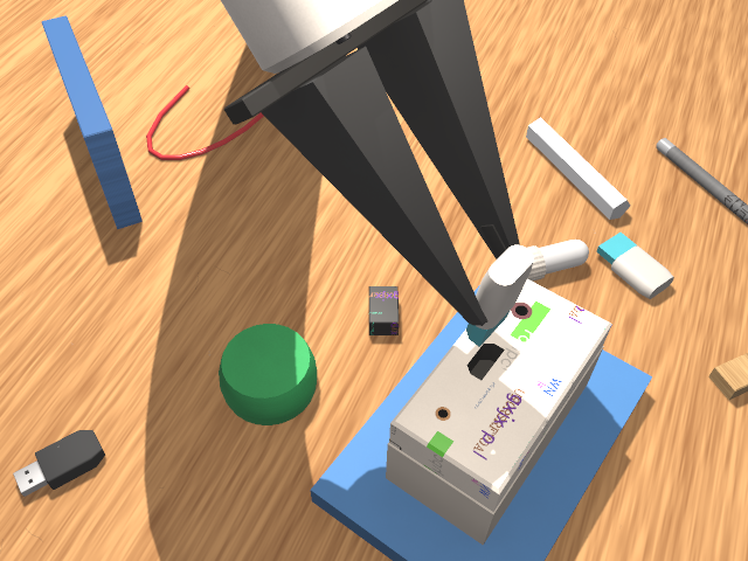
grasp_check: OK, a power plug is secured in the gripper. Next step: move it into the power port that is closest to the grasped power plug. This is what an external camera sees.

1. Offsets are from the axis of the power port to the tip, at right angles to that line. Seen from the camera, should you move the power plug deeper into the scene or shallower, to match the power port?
Deeper

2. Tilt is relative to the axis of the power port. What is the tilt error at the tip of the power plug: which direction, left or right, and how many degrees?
Left, 6°

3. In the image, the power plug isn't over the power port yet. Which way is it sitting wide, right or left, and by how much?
Left, 3 mm

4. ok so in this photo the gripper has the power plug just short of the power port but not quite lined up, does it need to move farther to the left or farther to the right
farther to the right

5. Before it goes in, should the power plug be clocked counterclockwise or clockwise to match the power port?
counterclockwise

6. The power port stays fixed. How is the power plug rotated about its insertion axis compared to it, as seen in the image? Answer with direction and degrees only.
clockwise 4 degrees

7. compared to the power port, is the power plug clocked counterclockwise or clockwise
clockwise

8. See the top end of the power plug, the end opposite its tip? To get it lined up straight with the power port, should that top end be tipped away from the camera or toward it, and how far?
Away from the camera, 2 degrees.

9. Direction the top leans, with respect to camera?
Toward the camera.
